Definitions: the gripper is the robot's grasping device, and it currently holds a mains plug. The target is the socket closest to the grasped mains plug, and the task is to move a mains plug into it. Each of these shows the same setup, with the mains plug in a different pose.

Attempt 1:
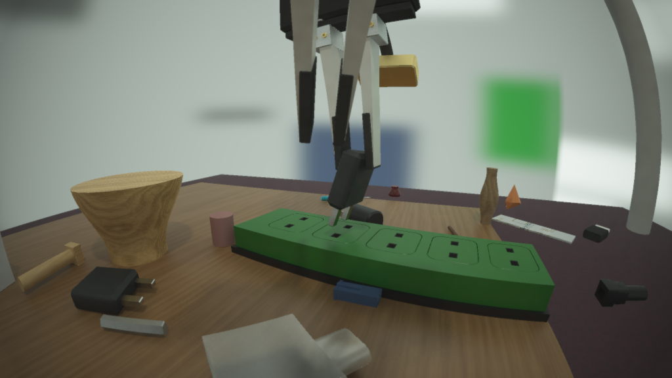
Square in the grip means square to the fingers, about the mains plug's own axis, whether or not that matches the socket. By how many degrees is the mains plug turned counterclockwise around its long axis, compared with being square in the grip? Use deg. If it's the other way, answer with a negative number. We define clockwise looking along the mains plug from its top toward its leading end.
1.2
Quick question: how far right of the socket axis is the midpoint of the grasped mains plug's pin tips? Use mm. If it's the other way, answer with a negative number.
-2.9

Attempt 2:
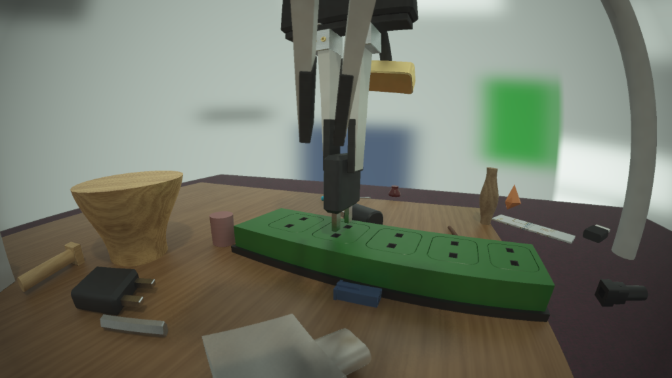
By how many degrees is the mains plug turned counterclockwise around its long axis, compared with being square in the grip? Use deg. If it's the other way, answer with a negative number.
0.0
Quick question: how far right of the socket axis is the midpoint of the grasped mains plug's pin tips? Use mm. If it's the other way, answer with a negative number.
0.0

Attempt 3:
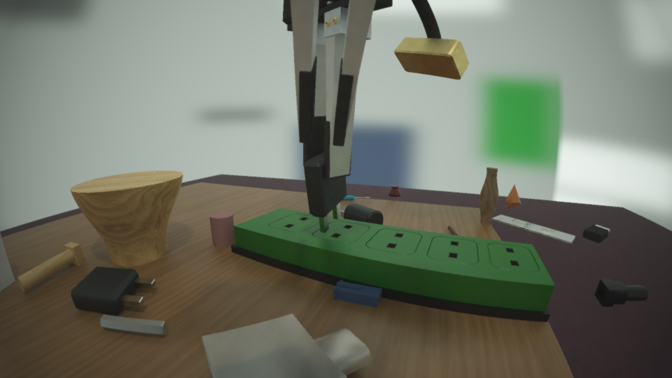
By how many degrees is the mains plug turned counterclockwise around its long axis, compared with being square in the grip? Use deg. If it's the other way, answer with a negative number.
31.4
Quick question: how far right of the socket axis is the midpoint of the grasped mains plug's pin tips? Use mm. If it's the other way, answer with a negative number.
-8.6
